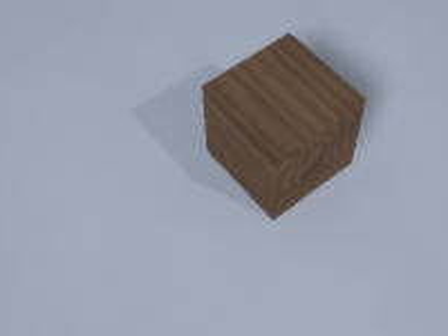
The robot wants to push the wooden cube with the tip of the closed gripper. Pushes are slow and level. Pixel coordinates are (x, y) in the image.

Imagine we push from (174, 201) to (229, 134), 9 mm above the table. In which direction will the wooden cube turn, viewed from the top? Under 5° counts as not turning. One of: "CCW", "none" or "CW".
CW
